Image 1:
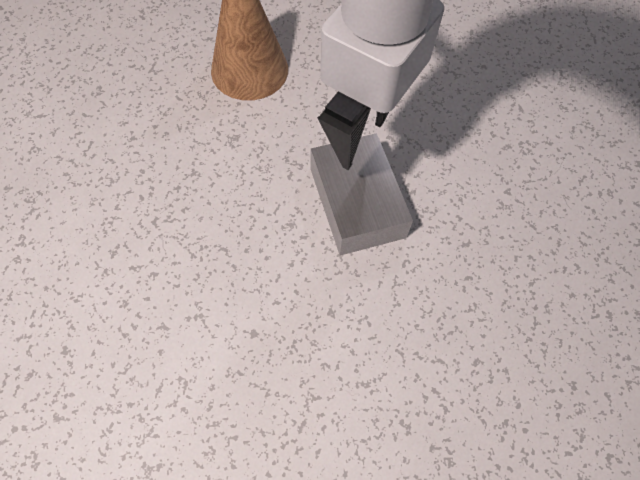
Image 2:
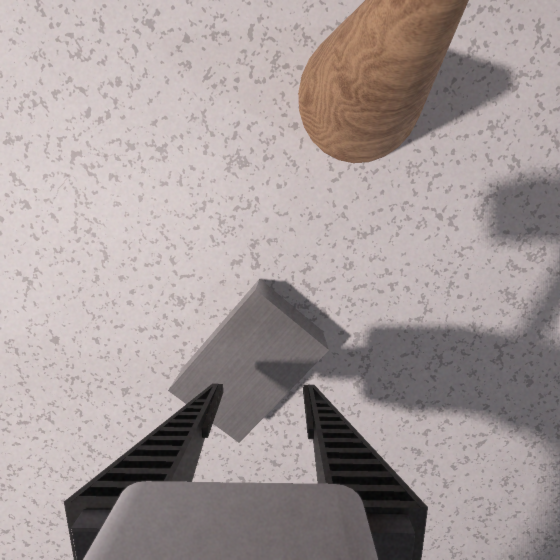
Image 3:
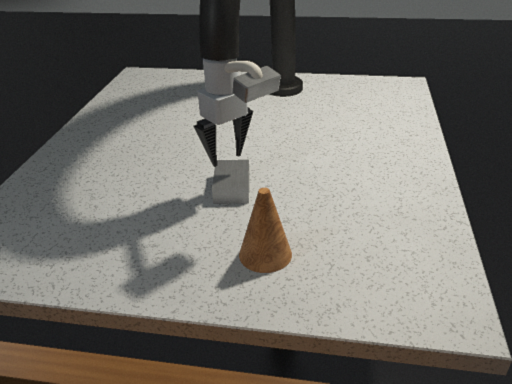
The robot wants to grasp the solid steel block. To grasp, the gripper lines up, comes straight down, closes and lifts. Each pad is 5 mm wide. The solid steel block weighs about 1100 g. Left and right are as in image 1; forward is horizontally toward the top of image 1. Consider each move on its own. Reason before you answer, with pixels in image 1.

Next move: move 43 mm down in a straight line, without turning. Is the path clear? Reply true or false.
Path of the gripper's tip: [363, 144] to [358, 175]
Height above the table: 62 mm to 20 mm
After 32 mm, a finger hits the solid steel block at [370, 149].
Answer: false

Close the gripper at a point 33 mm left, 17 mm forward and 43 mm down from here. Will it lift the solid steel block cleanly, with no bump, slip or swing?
Open fingertips: [304, 175] and [331, 141]
Their height above the table: 19 mm
Way in: clear.
The fingers overlap it by 11 mm from their tips.
They meet a corner or a slope.
That's too steep for friction to hold.
Answer: No

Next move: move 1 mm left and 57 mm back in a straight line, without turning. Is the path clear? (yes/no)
Path of the gripper's tip: [363, 144] to [365, 212]
Height above the table: 62 mm to 62 mm
Nothing is in the way.
Answer: yes
